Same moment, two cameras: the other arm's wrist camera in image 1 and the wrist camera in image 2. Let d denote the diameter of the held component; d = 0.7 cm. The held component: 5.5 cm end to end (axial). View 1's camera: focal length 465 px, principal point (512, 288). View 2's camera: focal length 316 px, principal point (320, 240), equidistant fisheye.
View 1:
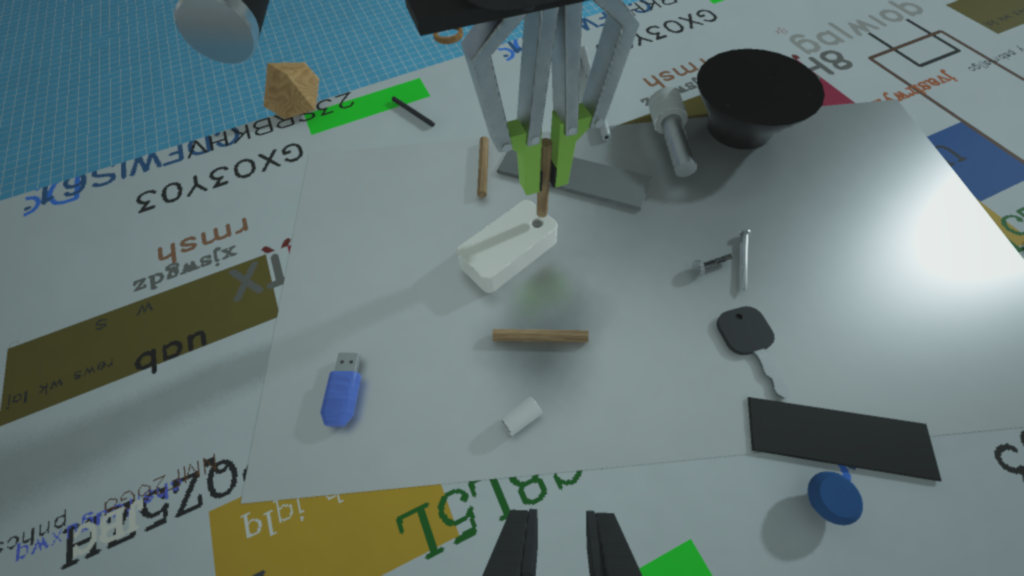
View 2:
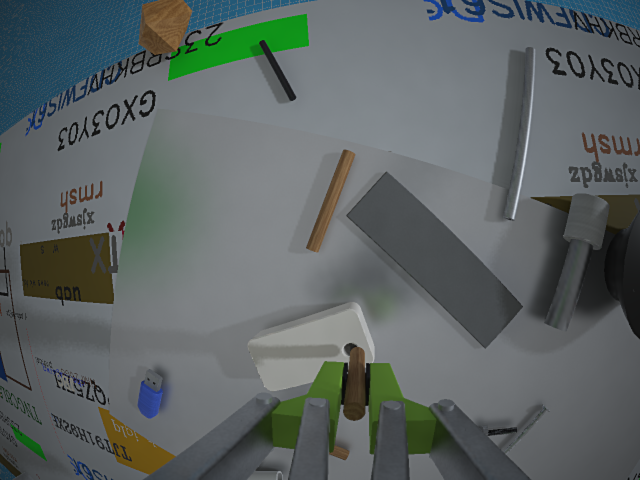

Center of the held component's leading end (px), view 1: (541, 213)
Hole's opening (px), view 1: (536, 222)
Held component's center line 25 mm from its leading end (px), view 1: (543, 184)
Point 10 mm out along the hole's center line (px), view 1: (536, 212)
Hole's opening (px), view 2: (350, 350)
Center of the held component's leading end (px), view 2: (357, 353)
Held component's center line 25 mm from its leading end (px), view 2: (356, 374)
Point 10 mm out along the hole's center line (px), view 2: (348, 357)
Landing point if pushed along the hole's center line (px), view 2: (358, 349)
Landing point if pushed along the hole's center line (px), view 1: (541, 220)

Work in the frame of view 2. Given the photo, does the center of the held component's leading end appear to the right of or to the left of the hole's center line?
Right

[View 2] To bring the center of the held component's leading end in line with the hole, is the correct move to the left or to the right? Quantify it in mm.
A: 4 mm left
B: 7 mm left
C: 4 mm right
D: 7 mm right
A

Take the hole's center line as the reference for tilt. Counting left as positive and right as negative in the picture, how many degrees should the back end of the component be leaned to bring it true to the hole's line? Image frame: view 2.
2°

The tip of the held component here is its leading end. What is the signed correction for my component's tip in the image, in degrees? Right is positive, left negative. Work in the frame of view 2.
2°

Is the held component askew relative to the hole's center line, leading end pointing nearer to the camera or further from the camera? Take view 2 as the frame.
Further

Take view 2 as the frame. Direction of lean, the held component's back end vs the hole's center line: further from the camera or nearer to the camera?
Nearer

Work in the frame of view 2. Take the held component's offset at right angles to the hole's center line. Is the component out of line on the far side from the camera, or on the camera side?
On the camera side, 1 mm.

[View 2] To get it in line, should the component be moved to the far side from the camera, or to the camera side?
To the far side from the camera, 1 mm.

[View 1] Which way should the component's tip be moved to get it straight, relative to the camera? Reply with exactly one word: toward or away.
away

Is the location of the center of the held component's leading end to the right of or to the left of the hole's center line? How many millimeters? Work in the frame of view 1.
3 mm right

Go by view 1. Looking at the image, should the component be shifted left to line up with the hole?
Yes
